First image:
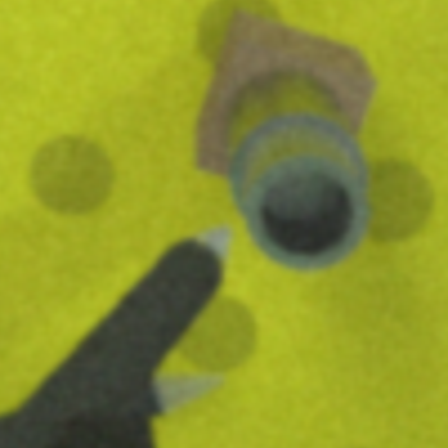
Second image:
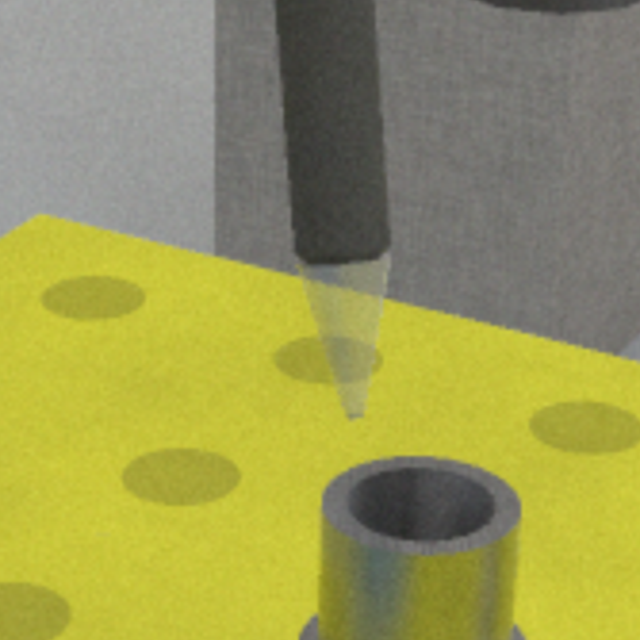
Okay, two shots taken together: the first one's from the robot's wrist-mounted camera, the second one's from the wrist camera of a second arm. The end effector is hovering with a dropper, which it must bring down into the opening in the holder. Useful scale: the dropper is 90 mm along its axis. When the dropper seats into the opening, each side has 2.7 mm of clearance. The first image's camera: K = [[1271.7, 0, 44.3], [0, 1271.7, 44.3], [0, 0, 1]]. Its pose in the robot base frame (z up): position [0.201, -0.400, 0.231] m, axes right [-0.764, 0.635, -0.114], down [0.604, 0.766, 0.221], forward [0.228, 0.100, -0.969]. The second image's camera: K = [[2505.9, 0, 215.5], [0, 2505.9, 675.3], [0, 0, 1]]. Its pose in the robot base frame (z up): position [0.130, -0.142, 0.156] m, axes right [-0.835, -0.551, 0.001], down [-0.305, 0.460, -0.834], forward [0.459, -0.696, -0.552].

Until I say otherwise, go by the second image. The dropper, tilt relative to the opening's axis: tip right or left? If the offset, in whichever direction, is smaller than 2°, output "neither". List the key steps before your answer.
Tip at (354, 416)
30 mm back along its center line: (332, 116)
If it were straight, that would be at (364, 135)
The difference has a component of 34.5 px left
At about 10.36 px/mm, that's 34.5 / 10.36 = 3.3 mm
Its rear end leans asin(3.3 / 30) = 6° that way, so its tip points right
=> Right

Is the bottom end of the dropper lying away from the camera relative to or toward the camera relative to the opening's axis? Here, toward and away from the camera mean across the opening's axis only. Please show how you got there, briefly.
The second image: tip at (354, 416), opening at (421, 503)
The first image: tip at (225, 232), opening at (306, 213)
Let g be the gap along the axis, d the offset away from the second image's camera, and s the offset to the right in the second image
s ≈ -7.0 mm
In the second image it looks 8.5 mm out along the axis: 0.87 g + 0.49 d + 0.01 s = 8.5
In the first image it looks -13.2 mm across the axis (right is positive): -0.8 d + 0.6 s = -13.2
Solving: g = 3.5 mm, d = 11.2 mm
=> Away

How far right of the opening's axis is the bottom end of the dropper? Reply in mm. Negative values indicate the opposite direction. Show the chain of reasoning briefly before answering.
Tip at (354, 416), opening at (421, 503)
Gap along the axis ≈ 3.5 mm
Pushed straight in, it lands at (353, 447)
Its miss has a component of 69.9 px left
Scale that way ≈ 9.98 px/mm
Offset = 69.9 / 9.98 = 7.0 mm
=> -7.0

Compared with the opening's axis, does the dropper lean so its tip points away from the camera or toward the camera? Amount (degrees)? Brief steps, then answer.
If it were straight, the dropper would be seen about 62° from end-on
It's seen about 79° from end-on
Its rear end leans 79 - 62 = 17° away from the camera, so its tip points toward the camera
=> 17° toward
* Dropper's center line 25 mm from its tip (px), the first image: (175, 290)
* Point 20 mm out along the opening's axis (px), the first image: (318, 261)
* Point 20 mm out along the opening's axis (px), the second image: (430, 318)
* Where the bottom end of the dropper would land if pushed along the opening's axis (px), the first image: (224, 224)

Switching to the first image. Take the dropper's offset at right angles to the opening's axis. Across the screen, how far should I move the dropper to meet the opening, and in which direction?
13.2 mm to the right

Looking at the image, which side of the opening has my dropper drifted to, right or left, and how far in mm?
Left, 13.2 mm
